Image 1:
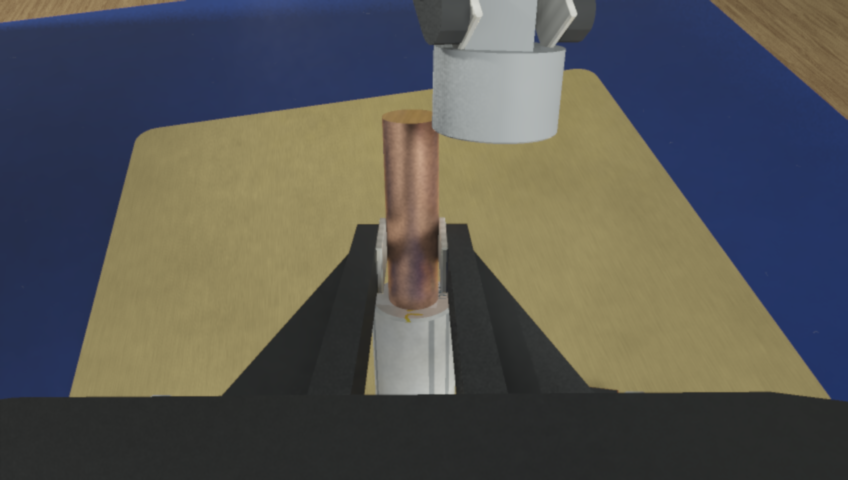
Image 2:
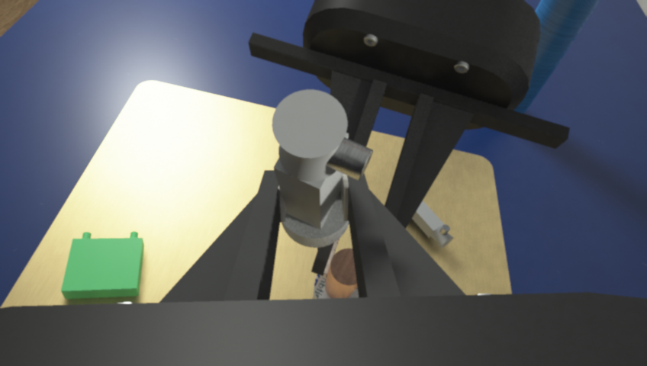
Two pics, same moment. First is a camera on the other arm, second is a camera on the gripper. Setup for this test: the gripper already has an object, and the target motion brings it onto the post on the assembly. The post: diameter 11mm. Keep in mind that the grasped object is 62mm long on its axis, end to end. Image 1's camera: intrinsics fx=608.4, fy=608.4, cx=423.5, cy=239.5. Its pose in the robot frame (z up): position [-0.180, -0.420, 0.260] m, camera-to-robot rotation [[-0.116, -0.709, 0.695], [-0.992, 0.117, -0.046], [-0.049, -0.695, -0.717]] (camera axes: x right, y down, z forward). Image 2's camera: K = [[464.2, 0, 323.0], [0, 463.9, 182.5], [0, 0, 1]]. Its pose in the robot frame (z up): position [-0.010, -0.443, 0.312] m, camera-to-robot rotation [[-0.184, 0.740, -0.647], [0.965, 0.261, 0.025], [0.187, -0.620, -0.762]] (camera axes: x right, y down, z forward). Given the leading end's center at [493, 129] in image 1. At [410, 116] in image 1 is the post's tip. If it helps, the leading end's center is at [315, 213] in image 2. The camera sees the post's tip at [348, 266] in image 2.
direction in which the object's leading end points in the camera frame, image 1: [-0.02, 0.92, 0.39]
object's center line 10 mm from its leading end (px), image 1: [497, 69]
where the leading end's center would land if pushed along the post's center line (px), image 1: [493, 132]
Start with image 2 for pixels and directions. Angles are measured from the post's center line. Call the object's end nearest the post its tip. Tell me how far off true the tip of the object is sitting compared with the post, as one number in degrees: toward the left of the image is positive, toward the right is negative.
-2°
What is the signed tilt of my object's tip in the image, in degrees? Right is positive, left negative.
2°
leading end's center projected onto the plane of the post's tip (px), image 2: [315, 213]
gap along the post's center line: 0.1 cm
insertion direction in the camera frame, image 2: [-0.04, 0.35, 0.94]
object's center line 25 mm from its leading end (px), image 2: [313, 187]
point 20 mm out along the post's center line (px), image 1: [408, 4]
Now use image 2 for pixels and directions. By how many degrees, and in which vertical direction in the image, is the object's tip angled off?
2° up
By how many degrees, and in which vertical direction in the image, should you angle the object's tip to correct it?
2° down
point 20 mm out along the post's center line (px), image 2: [355, 252]
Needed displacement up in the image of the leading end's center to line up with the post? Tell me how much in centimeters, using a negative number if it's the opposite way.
-1.6
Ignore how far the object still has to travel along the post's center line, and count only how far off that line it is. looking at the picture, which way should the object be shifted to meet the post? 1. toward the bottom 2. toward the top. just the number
1
